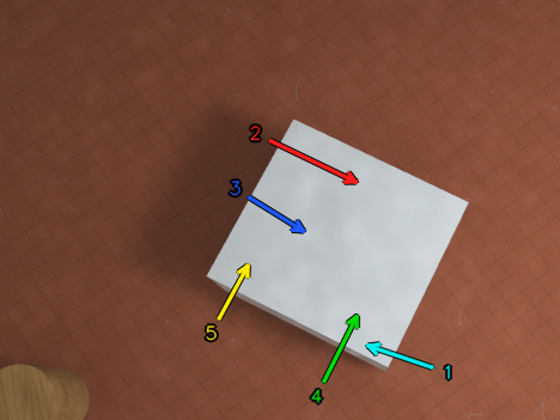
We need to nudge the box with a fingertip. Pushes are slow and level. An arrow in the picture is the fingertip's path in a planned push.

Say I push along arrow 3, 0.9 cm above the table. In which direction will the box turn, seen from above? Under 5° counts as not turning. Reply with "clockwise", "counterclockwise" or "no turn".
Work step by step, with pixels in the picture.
The push goes from [249, 197] to [303, 230].
In the picture, it goes mostly right.
The center of mass is at [340, 249]. Projected to the push's height, it's at [341, 255].
The push's line passes through the center of mass.
Pushing right, through the center of mass, slides it with almost no turn.
Answer: no turn
